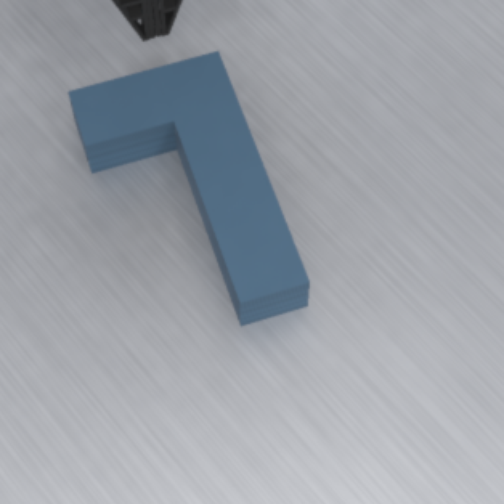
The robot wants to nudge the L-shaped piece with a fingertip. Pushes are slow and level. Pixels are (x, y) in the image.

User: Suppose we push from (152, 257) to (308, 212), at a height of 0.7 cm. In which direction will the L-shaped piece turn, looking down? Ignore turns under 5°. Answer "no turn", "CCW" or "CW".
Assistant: CCW
